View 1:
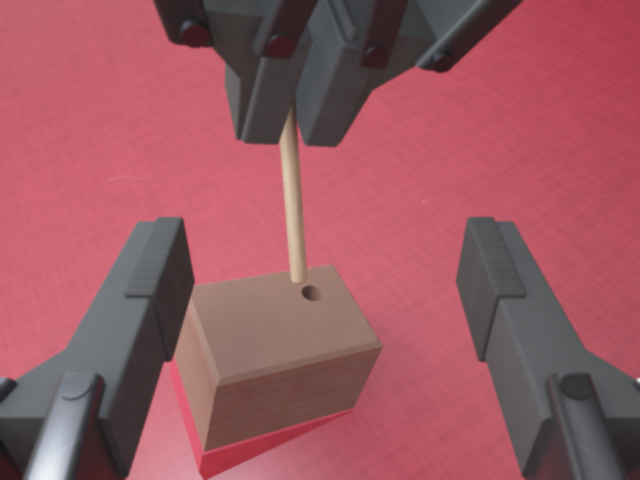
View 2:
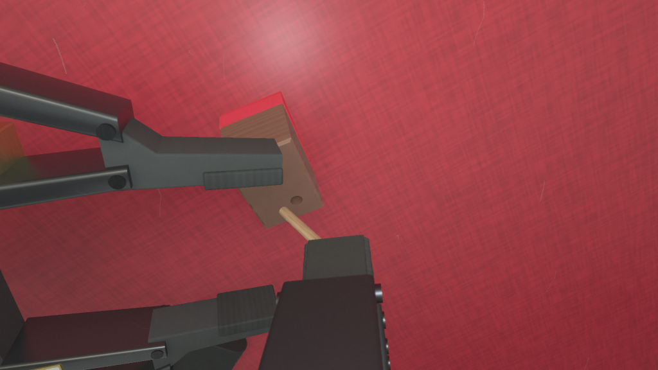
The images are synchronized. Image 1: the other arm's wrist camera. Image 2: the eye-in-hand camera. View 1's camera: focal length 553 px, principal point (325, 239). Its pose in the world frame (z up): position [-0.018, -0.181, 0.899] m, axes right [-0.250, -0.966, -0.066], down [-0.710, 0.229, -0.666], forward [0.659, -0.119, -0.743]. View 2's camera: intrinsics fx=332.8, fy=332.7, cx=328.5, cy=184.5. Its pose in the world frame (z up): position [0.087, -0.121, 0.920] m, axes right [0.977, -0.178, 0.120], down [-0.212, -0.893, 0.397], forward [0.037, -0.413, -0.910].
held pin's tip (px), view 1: (299, 281)
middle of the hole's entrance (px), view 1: (311, 293)
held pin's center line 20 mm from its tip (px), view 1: (294, 207)
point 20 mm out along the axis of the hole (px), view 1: (328, 241)
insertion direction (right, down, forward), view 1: [-0.23, 0.74, 0.63]
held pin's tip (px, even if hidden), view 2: (282, 210)
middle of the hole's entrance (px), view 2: (296, 200)
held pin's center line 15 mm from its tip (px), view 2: (299, 225)
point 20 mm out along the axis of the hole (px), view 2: (303, 230)
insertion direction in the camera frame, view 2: [-0.23, -0.65, 0.73]
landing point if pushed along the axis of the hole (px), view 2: (279, 192)
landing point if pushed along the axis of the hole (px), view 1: (290, 312)

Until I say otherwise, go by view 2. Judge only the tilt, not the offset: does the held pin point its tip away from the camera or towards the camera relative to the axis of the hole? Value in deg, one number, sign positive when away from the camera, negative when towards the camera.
12

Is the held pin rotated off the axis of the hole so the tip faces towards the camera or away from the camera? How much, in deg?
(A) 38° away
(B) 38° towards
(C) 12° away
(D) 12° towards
C

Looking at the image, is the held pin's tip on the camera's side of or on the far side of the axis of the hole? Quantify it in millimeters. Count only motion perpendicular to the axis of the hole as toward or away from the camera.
7.4 mm to the camera's side

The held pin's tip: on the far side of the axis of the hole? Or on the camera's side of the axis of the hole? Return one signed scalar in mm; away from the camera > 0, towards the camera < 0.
-7.4

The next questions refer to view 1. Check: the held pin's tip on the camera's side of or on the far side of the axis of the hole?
camera's side

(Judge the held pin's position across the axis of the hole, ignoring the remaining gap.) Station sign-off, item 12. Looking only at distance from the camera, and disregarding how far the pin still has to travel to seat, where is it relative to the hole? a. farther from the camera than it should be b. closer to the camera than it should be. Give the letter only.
b

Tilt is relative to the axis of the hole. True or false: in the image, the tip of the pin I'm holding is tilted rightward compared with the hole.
True

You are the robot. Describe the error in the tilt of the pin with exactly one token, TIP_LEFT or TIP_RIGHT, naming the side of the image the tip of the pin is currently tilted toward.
TIP_RIGHT
